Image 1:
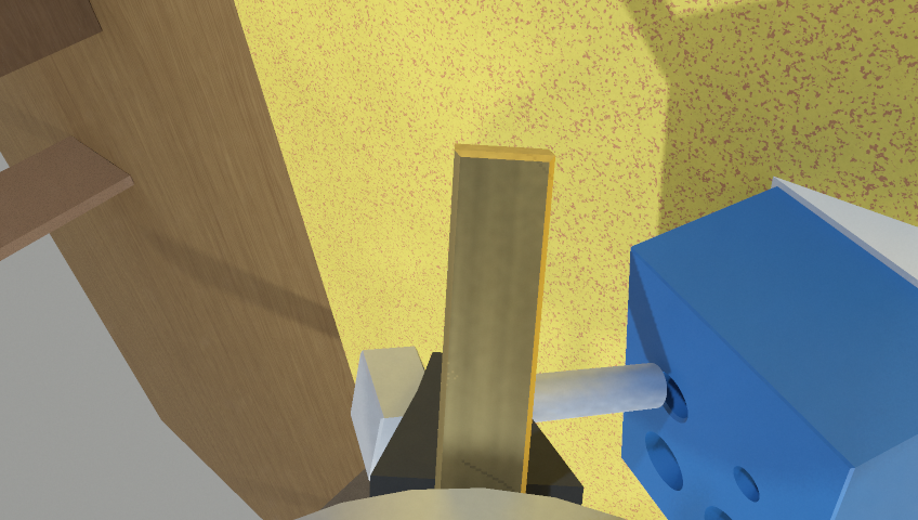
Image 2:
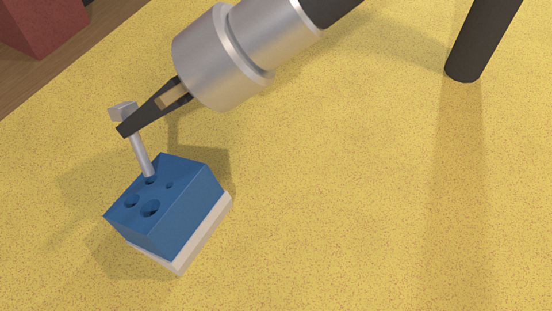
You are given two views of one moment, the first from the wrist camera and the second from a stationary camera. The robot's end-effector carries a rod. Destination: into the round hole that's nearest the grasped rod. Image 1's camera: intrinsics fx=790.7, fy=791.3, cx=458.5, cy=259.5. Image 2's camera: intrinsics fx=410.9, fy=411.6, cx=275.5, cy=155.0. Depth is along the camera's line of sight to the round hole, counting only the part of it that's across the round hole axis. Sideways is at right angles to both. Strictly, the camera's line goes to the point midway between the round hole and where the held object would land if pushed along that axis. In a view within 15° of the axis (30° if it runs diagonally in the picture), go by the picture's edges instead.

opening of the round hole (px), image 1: (670, 396)
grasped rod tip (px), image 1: (653, 385)
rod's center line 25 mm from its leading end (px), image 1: (557, 395)
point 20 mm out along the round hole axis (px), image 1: (596, 432)
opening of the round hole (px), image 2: (150, 179)
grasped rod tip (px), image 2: (149, 174)
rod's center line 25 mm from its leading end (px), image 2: (139, 149)
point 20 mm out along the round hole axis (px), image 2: (139, 164)
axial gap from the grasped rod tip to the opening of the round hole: 3.0 mm
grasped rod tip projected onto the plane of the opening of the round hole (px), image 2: (151, 176)
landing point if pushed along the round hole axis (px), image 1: (664, 380)

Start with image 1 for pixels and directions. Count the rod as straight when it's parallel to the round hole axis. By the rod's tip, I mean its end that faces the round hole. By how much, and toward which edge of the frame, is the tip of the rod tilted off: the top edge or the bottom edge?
15° toward the bottom edge

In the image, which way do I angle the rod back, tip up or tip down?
Tip up

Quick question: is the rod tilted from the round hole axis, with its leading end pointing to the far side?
yes

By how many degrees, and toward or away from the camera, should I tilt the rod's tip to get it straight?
13 degrees, toward the camera.

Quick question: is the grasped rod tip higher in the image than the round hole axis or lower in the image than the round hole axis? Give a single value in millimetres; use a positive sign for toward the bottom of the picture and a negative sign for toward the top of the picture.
-3.9

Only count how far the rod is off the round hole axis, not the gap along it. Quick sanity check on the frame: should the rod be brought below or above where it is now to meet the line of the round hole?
Below
